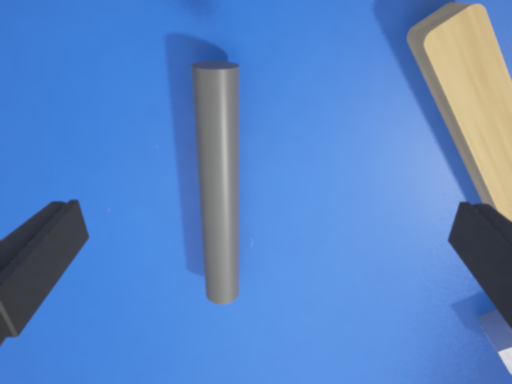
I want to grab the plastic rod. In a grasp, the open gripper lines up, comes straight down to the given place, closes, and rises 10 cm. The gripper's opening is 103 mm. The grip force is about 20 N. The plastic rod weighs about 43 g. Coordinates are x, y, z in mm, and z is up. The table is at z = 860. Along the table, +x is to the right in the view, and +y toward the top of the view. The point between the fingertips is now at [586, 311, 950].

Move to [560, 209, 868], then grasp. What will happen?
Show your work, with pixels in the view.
Open fingertips: [140, 280] and [305, 282]
Their height above the table: 8 mm
Way in: clear.
The fingers overlap it by 13 mm from their tips.
Width at the pads: 21 mm
Once gripped, the pads press on it head-on.
Weight: about 43 g
Center of mass: [219, 198], 63 mm horizontally from the middle of where it's gripped
The pads can hold that.
Answer: It's held firmly, and lifts cleanly.
